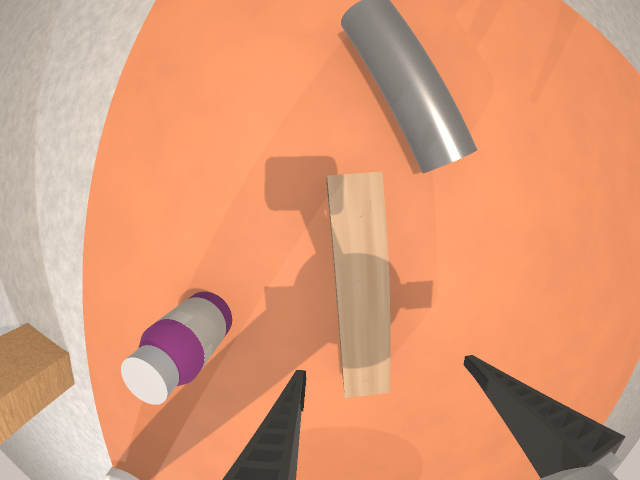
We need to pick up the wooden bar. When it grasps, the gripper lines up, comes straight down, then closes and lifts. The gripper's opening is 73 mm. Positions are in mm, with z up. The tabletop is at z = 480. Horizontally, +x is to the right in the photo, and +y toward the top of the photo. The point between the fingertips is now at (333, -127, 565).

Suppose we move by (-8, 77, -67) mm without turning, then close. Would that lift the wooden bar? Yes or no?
Yes

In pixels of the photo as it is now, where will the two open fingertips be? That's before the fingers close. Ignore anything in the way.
(298, 196) and (415, 195)

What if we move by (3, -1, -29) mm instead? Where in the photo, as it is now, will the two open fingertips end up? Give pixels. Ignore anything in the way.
(314, 345) and (445, 336)

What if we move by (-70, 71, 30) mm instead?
(94, 214) and (306, 198)

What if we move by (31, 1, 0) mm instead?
(376, 370) and (514, 348)

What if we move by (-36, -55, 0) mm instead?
(241, 449) and (378, 449)

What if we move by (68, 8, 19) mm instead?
(474, 371) and (585, 339)

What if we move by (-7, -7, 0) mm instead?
(290, 386) and (448, 374)

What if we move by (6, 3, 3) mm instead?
(321, 371) and (479, 354)

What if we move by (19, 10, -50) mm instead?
(342, 312) and (457, 304)
